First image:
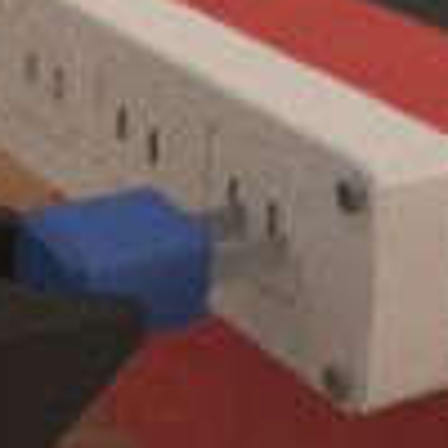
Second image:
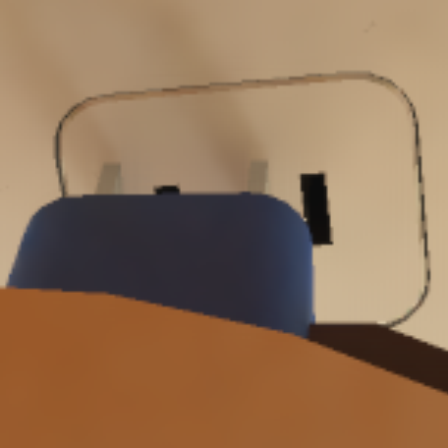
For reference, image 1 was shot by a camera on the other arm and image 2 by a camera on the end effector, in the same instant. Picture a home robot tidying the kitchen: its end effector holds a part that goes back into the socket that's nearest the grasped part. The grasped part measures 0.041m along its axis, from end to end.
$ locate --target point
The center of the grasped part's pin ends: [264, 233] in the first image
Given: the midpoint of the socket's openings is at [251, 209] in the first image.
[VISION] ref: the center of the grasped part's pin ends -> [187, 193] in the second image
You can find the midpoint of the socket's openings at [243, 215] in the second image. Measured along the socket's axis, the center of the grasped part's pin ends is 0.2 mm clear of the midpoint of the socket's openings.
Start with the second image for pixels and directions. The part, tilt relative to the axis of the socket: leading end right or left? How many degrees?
0°

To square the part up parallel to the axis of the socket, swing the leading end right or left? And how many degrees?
0°

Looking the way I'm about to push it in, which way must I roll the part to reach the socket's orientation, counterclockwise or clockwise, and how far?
Counterclockwise, 4°.

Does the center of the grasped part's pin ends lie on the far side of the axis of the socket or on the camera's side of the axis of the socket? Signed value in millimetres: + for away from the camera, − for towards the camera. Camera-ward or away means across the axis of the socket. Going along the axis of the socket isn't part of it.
-1.5
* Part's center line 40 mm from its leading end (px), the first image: [44, 280]
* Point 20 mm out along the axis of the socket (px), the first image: [147, 230]
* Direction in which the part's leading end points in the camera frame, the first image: [0.80, -0.08, 0.60]
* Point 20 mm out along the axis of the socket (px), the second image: [229, 333]
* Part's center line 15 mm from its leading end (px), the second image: [172, 277]
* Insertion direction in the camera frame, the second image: [0.11, -0.47, 0.88]
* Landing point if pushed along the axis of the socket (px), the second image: [187, 192]
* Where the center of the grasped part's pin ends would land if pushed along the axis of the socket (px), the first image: [265, 233]

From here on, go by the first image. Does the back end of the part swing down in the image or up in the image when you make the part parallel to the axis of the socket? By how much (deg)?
0°
